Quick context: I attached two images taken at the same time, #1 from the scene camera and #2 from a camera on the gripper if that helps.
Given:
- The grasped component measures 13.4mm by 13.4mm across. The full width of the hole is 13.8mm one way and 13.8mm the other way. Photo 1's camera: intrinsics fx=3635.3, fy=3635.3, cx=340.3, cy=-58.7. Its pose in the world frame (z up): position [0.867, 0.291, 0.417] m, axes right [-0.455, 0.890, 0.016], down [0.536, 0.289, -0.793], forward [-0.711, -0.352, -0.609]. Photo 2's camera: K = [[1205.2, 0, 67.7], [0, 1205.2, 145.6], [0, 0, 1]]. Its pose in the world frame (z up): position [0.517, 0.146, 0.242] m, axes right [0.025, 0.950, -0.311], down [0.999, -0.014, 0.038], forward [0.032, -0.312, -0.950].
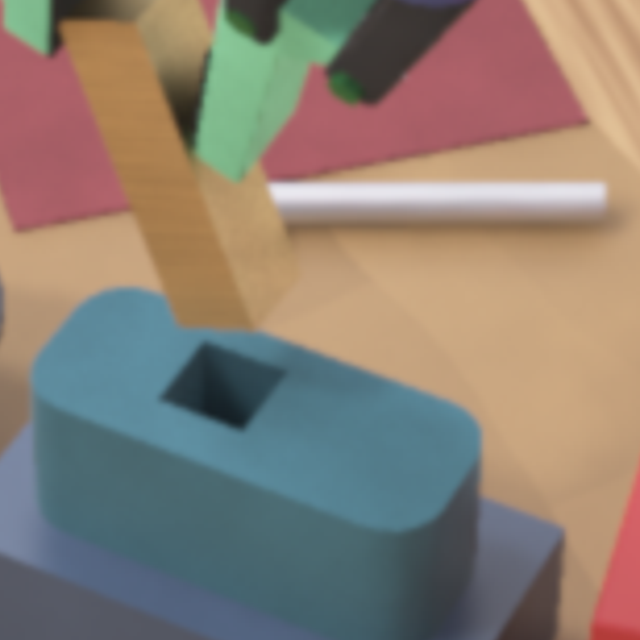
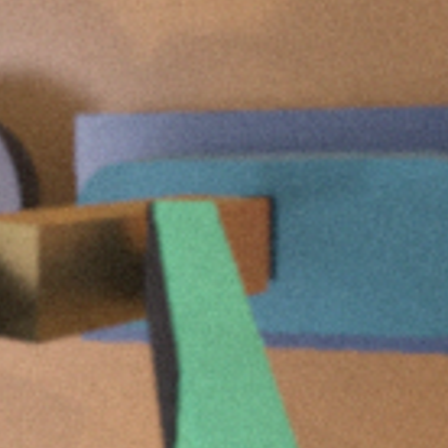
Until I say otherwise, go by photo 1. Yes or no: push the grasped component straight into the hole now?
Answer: No. Swing the grasped component's rear end 18 degrees to the right and 11 degrees toward the viewer, pivoting on its leading end. Move the grasped component 2 mm to the left. Then slide it straight in.

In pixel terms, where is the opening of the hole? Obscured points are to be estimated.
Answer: (223, 385)

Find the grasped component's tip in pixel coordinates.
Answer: (240, 300)

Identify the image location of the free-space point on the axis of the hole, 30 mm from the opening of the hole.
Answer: (222, 229)

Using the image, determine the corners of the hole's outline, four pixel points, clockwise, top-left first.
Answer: (204, 340), (288, 371), (242, 431), (157, 399)

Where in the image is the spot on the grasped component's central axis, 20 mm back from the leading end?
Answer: (194, 183)

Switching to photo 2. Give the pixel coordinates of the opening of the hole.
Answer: (234, 238)

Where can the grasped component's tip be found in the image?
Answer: (228, 241)

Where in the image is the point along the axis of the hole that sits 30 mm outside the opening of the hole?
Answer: (195, 262)

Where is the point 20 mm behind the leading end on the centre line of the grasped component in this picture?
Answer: (149, 254)

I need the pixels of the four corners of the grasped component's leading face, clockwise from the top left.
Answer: (190, 194), (268, 199), (267, 291), (190, 282)

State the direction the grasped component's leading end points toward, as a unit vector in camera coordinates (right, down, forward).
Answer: [0.64, -0.03, 0.77]

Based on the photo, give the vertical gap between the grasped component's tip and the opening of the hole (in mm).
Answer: 16

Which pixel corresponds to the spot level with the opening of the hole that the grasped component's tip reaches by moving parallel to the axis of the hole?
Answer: (247, 230)

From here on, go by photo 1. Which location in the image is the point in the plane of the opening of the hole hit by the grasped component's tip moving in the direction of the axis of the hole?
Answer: (240, 384)
